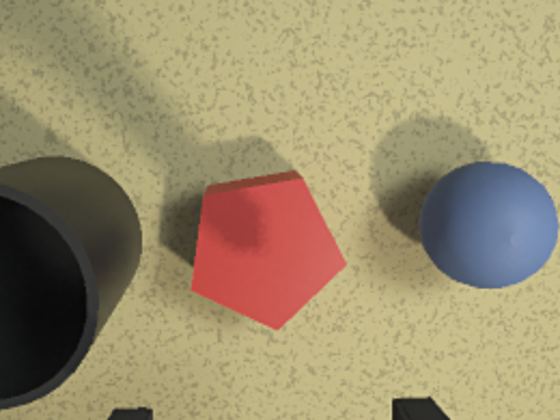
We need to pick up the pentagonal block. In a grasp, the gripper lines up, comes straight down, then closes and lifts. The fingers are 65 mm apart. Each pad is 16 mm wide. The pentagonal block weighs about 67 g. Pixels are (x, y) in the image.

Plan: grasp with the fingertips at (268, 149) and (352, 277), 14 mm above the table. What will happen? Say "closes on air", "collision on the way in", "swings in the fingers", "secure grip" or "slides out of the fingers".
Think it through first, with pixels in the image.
Way in: clear.
The fingers overlap it by 14 mm from their tips.
Width at the pads: 46 mm
Once gripped, the pads press on it about 20° from head-on.
Weight: about 67 g
Center of mass: (262, 244), 23 mm horizontally from the middle of where it's gripped
The pads can hold that.
Answer: secure grip
